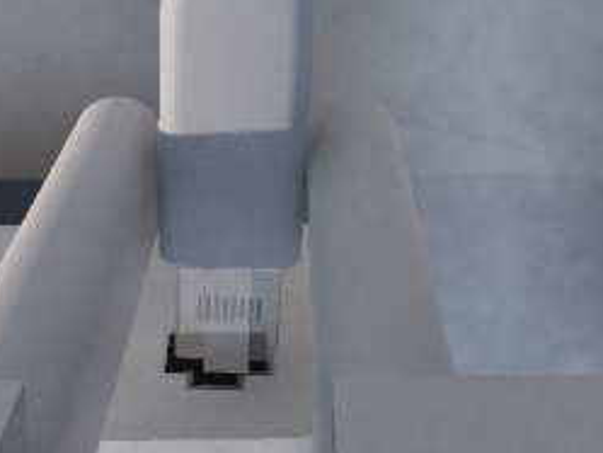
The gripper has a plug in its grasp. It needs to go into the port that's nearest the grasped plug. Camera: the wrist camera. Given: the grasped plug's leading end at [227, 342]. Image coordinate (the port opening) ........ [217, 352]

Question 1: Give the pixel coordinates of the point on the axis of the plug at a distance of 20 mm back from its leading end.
[232, 196]
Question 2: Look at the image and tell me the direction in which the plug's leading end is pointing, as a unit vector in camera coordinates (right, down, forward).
[-0.05, 0.90, 0.43]
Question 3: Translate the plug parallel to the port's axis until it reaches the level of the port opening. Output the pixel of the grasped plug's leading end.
[228, 355]
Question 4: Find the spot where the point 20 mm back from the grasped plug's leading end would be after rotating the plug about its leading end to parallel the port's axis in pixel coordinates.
[220, 199]
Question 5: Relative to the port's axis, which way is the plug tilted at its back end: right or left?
right
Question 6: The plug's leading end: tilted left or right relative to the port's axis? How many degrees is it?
4 degrees left
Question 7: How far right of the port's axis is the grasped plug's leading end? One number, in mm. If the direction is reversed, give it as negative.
1.3
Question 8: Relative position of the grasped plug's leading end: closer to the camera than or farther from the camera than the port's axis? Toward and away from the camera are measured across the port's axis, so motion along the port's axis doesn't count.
closer
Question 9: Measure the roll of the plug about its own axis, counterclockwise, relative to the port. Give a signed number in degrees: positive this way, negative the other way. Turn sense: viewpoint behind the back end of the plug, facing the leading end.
0
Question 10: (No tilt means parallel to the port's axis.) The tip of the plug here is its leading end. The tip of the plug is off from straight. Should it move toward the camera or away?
away
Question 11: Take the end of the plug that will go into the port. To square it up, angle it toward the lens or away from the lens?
Away from the lens
